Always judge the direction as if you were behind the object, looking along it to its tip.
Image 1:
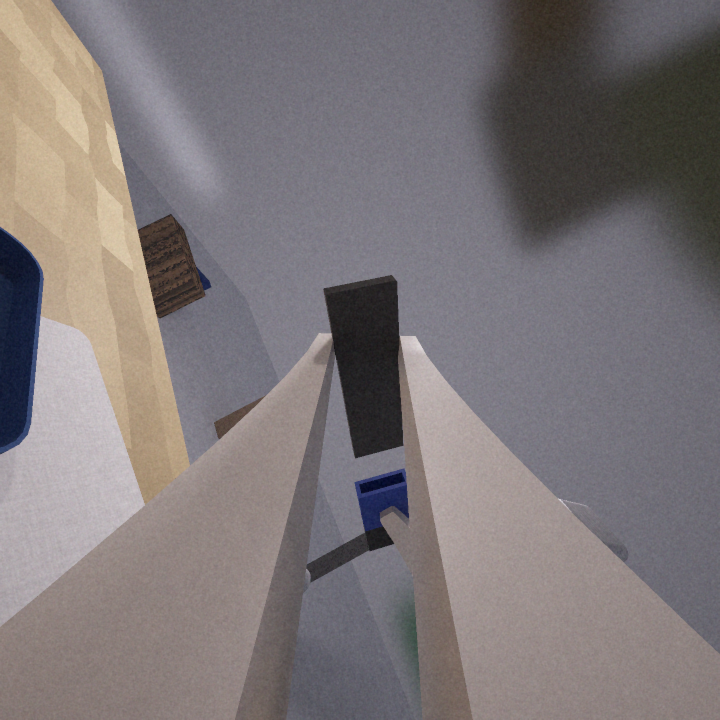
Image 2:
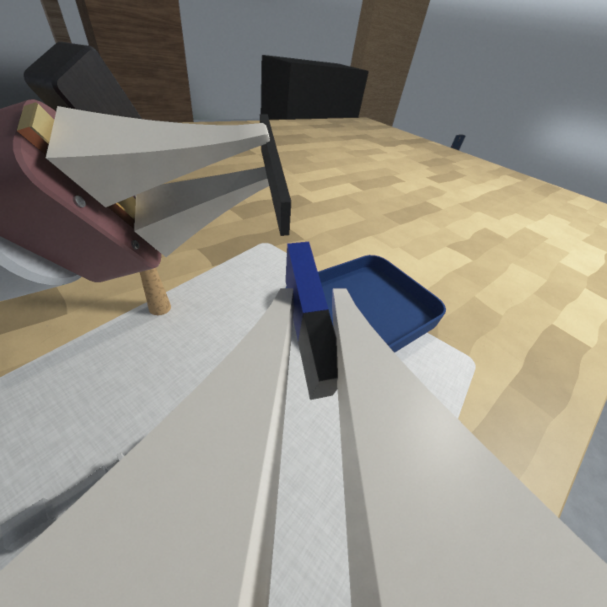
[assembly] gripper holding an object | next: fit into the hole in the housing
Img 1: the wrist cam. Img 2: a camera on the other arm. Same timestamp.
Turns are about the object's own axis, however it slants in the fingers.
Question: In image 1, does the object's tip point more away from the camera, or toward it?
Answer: Away
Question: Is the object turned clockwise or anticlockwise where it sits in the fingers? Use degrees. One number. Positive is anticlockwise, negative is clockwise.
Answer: +16
